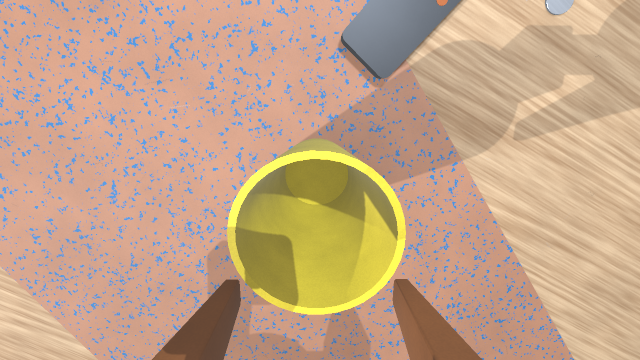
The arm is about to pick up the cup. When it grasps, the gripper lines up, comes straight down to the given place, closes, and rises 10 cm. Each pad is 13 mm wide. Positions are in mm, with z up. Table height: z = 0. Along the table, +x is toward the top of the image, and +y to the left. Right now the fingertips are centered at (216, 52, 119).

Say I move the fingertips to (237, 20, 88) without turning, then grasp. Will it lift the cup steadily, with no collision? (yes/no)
yes
